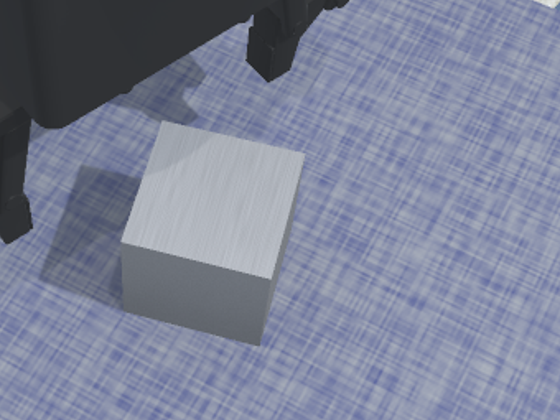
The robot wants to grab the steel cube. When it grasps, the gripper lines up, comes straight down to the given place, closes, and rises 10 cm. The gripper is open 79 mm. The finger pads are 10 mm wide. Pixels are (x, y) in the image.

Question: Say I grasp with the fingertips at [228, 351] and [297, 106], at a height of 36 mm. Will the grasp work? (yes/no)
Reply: yes
